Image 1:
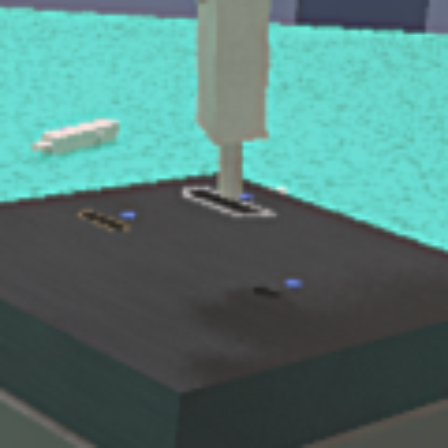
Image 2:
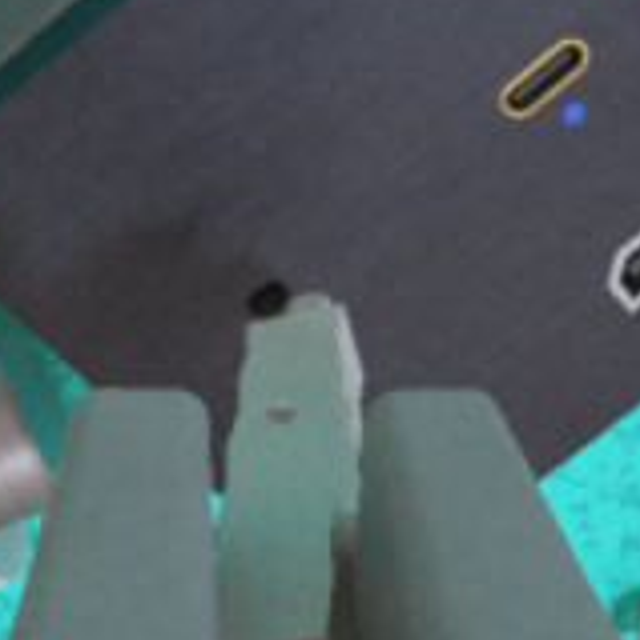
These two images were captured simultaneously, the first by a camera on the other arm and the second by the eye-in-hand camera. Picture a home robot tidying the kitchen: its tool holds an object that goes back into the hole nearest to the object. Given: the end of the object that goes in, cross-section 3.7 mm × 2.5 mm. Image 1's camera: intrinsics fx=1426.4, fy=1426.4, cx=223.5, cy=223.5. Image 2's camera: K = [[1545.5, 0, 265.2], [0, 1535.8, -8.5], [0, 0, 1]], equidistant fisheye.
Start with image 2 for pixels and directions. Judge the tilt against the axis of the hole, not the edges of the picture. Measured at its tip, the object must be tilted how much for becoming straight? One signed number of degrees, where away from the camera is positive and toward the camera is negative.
-8°
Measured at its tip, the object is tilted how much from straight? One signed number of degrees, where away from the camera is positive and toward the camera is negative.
+8°
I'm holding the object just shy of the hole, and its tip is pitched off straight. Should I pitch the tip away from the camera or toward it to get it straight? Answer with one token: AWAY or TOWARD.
TOWARD
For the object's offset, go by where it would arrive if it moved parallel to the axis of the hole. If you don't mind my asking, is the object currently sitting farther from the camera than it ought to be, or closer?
closer
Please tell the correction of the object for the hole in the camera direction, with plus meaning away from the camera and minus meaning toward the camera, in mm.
+5.2 mm
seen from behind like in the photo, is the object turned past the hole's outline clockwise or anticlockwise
clockwise
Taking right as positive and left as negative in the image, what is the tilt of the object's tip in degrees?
9°
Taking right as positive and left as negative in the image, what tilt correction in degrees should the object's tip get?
-9°
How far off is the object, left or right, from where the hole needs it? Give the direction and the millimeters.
3.3 mm right
